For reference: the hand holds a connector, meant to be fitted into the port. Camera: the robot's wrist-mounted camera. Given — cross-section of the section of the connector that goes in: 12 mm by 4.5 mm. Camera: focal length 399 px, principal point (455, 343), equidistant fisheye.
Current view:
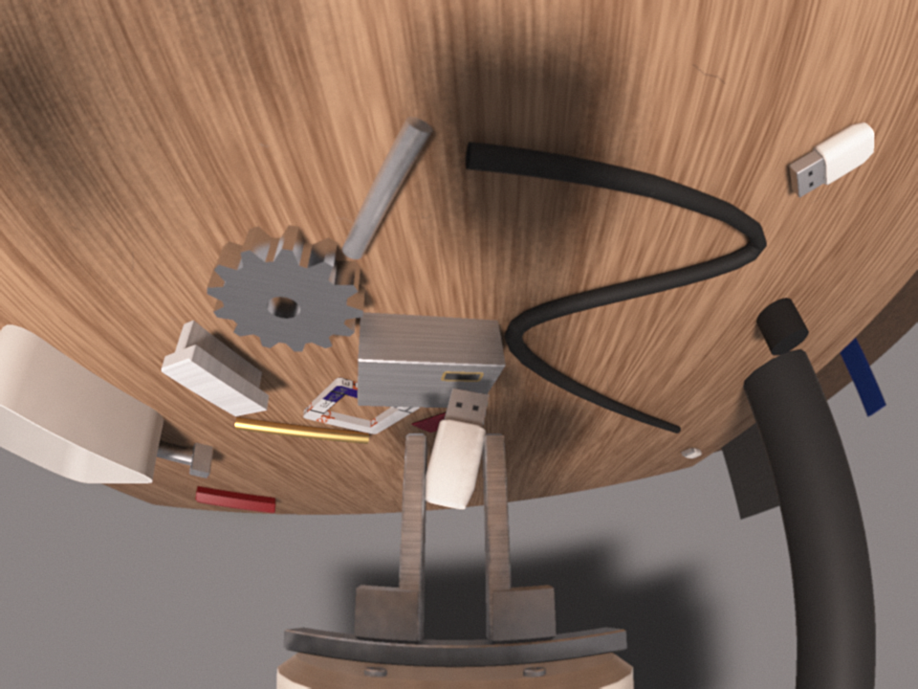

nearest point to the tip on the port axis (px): (464, 399)
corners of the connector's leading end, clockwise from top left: (452, 387), (489, 394), (488, 401), (452, 394)
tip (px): (470, 394)
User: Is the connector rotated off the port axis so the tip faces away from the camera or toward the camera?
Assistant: away
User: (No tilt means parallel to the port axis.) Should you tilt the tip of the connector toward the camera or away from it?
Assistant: toward
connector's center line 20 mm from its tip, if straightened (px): (477, 453)
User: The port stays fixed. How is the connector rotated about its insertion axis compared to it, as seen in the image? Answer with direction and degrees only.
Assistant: counterclockwise 12 degrees
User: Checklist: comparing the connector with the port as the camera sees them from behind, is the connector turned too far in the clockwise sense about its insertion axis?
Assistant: No
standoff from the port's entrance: 0.9 cm
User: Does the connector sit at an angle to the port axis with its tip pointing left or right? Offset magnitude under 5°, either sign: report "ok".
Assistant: right
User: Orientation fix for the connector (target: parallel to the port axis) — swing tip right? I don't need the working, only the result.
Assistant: no
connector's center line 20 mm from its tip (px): (457, 450)
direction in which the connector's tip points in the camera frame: [0.21, -0.78, 0.58]
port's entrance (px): (462, 376)
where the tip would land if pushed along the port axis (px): (467, 371)
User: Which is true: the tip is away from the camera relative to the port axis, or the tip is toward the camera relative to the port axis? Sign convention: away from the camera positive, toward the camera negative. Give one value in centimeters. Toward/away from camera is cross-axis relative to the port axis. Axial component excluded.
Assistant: -0.3
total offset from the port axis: 0.4 cm
